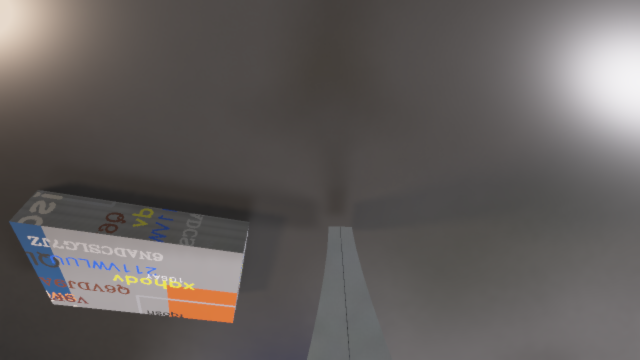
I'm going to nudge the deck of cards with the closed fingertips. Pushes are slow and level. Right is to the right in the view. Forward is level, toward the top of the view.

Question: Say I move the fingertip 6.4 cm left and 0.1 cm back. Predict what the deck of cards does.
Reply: It slides, and turns counterclockwise by about 15° (seen from above).
